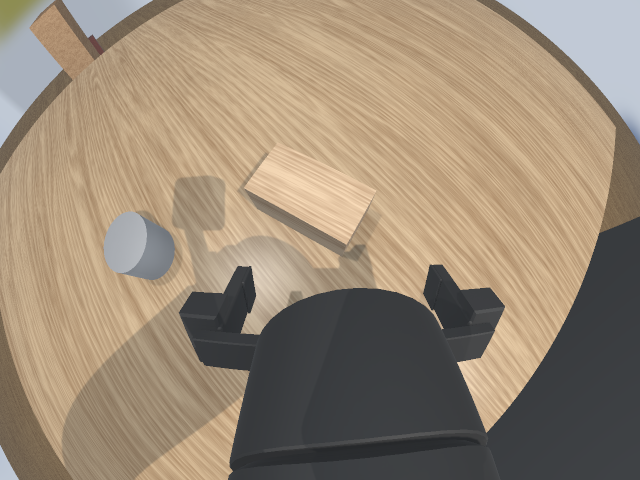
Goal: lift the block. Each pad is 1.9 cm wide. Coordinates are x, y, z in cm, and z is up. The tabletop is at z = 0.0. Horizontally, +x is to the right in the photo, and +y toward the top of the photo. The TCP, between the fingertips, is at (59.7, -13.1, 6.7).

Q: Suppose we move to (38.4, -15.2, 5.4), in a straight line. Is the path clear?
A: Yes.

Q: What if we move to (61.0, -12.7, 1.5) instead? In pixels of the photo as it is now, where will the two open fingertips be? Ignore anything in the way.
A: (289, 282) and (414, 280)

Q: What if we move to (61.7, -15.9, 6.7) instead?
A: (289, 335) and (458, 326)
